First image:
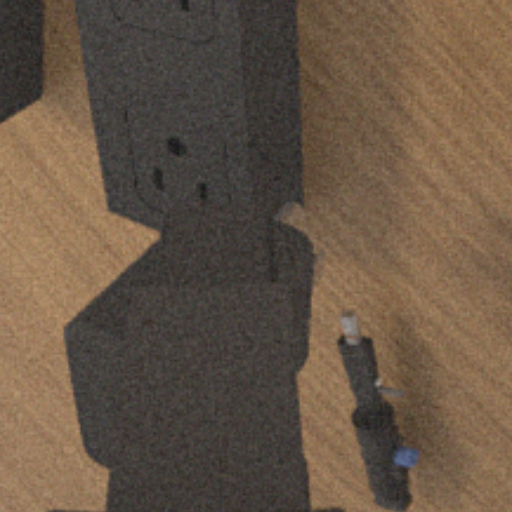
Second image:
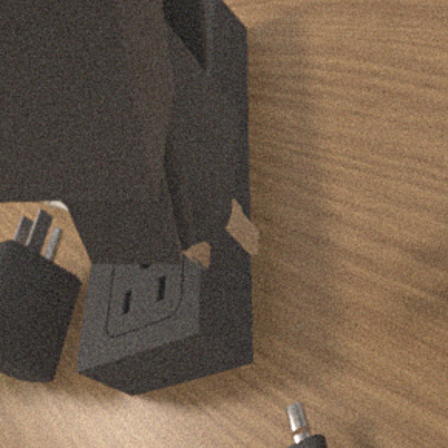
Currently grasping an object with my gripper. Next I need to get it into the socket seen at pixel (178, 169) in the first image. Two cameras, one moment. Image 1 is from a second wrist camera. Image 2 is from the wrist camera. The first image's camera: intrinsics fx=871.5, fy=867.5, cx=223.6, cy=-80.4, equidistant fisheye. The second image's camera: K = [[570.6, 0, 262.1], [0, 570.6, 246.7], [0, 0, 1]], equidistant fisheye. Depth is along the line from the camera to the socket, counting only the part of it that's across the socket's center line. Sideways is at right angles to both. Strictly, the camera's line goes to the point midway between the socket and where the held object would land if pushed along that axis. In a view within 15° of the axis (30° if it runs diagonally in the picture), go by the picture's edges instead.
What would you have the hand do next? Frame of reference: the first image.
Swing the object's tail end 6° further from the camera, pivoting on its tip. Shift the object 27.2 mm to the left and 18.3 mm further from the camera. Then push it straight in.
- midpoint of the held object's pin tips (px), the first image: (294, 233)
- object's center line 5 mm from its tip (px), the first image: (283, 247)
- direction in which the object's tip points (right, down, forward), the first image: [0.49, -0.25, 0.84]
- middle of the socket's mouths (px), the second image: (145, 278)
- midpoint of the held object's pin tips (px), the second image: (232, 234)
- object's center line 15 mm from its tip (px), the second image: (196, 195)
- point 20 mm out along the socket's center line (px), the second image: (89, 243)
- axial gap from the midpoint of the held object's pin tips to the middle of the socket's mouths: 4.8 mm
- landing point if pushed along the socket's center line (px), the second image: (244, 243)
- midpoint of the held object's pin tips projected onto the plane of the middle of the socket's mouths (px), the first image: (306, 221)

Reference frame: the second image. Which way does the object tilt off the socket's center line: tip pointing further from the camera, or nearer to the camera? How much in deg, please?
further, 1°

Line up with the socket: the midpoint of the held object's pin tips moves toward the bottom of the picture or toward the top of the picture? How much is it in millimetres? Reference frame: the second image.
down, 21.3 mm

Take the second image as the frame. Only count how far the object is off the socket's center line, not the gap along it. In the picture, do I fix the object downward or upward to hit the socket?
Fix it downward in the picture.
